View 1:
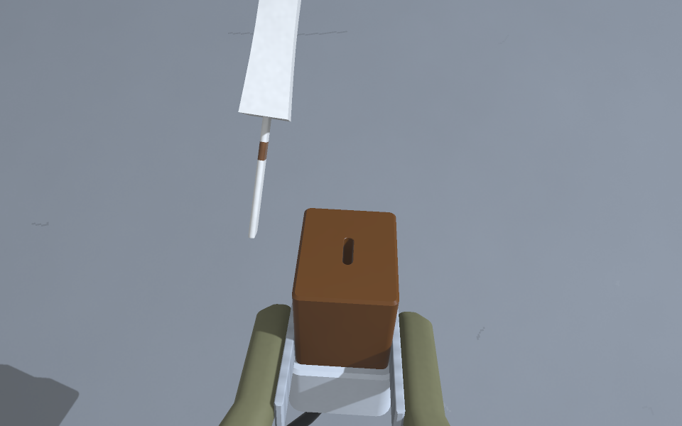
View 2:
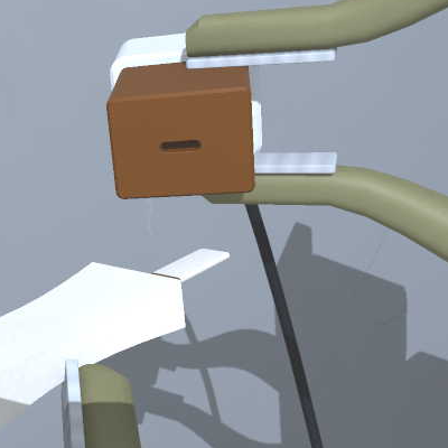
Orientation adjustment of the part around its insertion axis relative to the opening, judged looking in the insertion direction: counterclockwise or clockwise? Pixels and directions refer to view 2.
clockwise
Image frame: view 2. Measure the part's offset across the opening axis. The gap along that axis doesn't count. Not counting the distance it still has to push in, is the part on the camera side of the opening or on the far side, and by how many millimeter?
On the far side, 12 mm.
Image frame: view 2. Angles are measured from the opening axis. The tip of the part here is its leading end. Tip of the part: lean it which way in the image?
Left
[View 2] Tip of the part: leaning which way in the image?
Right
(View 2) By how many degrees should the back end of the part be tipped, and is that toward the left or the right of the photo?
35°, toward the right.
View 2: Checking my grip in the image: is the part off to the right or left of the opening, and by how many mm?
Right, 5 mm
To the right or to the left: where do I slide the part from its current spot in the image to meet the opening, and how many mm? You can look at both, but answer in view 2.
To the left, 5 mm
